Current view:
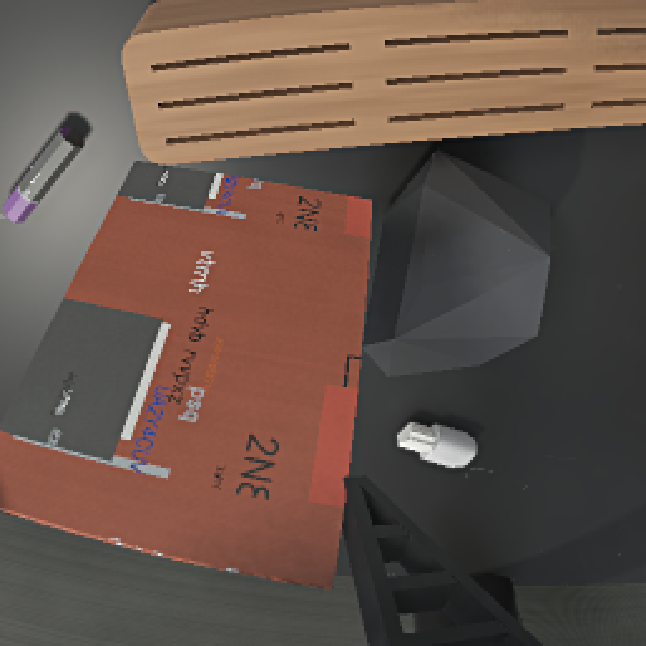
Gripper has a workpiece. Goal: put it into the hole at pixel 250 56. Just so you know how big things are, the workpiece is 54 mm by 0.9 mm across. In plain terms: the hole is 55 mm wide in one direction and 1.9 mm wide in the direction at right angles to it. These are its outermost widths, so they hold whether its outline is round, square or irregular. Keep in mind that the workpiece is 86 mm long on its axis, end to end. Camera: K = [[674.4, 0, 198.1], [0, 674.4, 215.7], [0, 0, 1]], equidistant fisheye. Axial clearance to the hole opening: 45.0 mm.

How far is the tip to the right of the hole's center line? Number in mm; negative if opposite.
1.3
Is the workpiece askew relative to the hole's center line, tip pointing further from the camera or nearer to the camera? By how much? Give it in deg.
Nearer, 8.6 degrees
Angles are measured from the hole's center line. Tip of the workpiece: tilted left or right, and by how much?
Right by 9.0°
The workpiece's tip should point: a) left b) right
a
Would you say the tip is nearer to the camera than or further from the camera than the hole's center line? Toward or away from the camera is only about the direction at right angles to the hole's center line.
Further
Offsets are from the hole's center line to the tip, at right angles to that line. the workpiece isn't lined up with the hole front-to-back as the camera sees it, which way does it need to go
forward, toward the camera
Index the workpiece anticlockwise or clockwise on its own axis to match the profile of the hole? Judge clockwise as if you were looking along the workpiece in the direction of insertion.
Anticlockwise
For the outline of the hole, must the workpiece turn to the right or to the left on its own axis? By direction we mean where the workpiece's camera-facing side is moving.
Left
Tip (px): [252, 180]
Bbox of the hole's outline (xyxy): [152, 43, 348, 71]
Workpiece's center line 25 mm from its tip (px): [229, 256]
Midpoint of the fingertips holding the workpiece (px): [156, 491]
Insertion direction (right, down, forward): [0.08, -0.52, 0.85]
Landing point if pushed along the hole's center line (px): [253, 104]
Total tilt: 12.4 degrees
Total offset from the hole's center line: 14.2 mm
